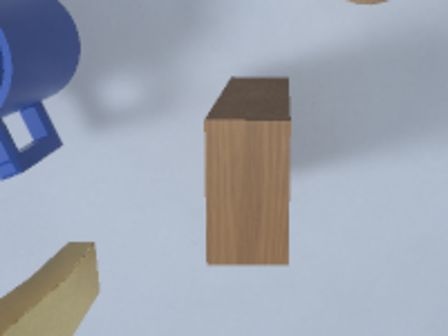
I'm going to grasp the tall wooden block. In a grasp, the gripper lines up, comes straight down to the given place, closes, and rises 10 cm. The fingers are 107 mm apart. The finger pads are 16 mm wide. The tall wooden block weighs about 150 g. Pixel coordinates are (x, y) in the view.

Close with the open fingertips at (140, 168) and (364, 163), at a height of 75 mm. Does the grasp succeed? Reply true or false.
true
